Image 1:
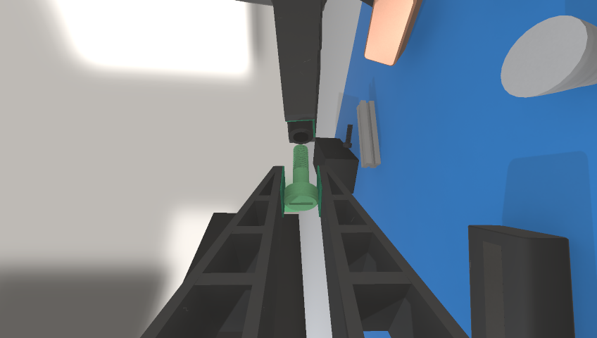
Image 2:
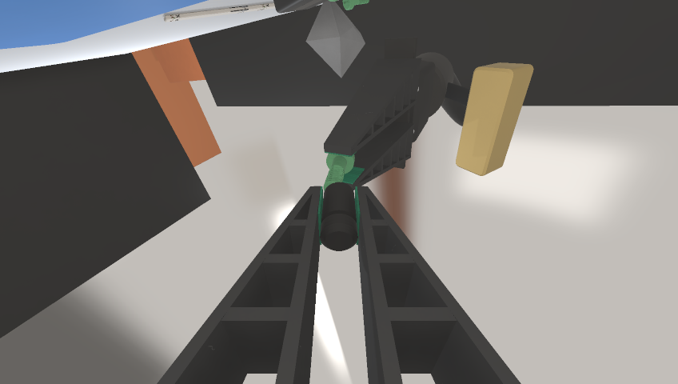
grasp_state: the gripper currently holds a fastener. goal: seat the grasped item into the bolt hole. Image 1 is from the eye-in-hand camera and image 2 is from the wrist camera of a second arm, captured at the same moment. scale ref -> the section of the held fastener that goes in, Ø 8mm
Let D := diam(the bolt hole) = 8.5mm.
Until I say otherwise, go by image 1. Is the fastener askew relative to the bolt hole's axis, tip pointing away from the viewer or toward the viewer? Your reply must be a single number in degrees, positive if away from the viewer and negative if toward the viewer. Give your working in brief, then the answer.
Tip at [300, 149]
30 mm back along its center line: [301, 198]
If it were straight, that would be at [301, 202]
The difference has a component of 3.6 px toward the viewer
At about 0.82 px/mm, that's 3.6 / 0.82 = 4.4 mm
Its rear end leans asin(4.4 / 30) = 8° that way, so its tip points away from the viewer
Answer: 8
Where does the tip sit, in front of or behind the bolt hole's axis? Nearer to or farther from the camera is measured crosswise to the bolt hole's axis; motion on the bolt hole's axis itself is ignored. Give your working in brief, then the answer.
Image 1: tip at [300, 149], bolt hole at [300, 137]
Image 2: tip at [331, 188], bolt hole at [339, 194]
Let g be the gap along the axis, d the offset away from image 1's camera, and s the offset to the right in image 1
s ≈ -0.3 mm
In image 1 it looks 6.3 mm out along the axis: 0.79 g + 0.62 d = 6.3
In image 2 it looks -3.3 mm across the axis (right is positive): -1.0 d - 0.06 s = -3.3
Solving: g = 5.4 mm, d = 3.3 mm
Answer: Behind
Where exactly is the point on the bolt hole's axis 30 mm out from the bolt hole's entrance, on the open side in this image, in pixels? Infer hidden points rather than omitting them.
[301, 189]
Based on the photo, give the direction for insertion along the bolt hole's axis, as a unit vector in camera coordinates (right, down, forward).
[0.00, -0.87, 0.50]
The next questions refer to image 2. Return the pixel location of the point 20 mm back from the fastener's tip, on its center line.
[338, 167]
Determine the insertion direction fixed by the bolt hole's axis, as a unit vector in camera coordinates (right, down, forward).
[0.00, 0.56, -0.83]
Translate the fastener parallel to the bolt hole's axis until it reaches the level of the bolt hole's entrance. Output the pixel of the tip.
[331, 195]
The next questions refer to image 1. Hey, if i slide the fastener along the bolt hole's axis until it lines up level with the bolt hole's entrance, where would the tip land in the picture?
[300, 141]
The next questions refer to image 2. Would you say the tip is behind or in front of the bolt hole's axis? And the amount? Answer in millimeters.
0.6 mm behind
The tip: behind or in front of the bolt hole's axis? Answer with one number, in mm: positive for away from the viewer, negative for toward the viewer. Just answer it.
0.6
